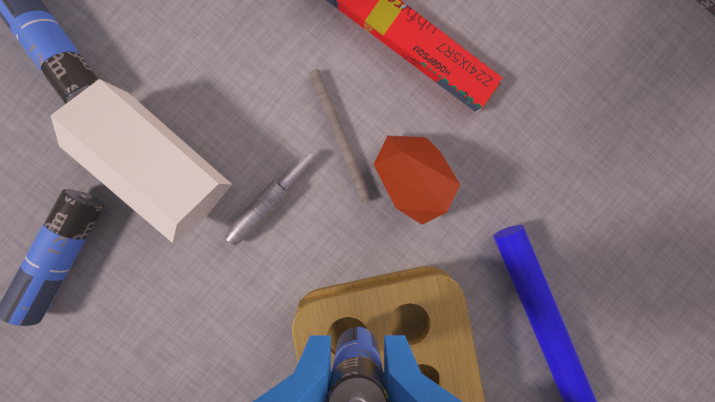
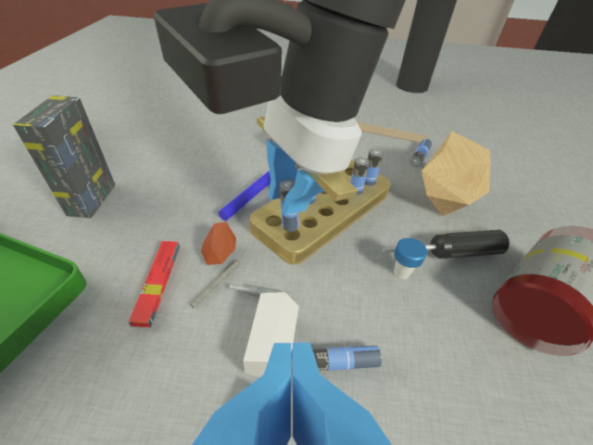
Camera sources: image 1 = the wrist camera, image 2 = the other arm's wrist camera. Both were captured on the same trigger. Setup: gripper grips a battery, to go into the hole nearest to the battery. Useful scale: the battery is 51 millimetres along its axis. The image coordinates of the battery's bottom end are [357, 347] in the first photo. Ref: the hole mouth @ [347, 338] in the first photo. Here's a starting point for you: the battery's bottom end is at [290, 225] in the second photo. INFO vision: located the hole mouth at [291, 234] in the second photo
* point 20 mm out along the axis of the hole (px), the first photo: [350, 361]
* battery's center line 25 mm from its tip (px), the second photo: [289, 206]
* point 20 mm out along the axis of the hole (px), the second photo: [292, 217]
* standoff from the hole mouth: 8.1 mm
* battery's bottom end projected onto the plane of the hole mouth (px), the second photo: [290, 232]
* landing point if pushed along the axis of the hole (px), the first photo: [356, 338]
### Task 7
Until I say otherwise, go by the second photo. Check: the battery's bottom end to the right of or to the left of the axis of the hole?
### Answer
left
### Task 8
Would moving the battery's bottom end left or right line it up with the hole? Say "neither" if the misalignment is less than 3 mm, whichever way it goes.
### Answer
neither
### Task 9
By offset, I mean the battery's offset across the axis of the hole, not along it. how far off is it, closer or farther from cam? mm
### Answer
farther, 2.7 mm
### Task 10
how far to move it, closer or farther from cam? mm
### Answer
closer, 2.7 mm
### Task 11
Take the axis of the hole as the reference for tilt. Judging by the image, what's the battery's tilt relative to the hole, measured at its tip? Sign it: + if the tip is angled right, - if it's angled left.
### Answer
4°
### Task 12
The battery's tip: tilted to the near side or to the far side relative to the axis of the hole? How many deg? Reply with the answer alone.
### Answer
7 deg to the far side
